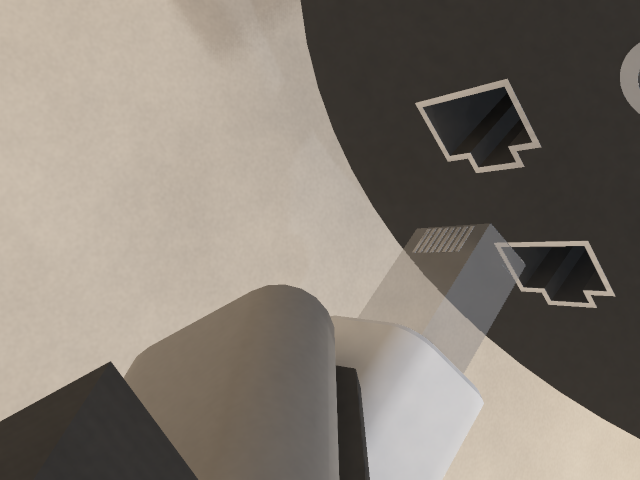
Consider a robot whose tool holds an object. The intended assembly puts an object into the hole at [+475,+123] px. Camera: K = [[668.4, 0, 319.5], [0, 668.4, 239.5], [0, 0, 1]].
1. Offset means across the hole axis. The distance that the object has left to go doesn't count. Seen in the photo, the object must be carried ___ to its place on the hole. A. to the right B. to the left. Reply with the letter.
B
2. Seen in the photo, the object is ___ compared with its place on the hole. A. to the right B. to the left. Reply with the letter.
A
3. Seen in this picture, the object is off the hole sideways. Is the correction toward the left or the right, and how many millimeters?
Toward the left, 8 mm
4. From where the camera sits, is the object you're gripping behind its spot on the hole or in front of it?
Behind
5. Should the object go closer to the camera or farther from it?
Closer
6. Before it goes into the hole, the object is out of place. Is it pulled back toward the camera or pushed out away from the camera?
Pushed out
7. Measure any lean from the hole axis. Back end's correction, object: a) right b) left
b
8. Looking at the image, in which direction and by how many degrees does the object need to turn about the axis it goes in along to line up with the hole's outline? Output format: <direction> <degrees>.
clockwise 4
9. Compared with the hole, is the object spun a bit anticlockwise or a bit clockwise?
anticlockwise
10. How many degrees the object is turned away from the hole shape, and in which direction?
4° counterclockwise
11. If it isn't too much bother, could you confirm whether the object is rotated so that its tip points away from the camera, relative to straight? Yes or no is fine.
No
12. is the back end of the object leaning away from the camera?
yes
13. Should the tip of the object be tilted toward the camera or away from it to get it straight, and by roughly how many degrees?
Away from the camera, 7°
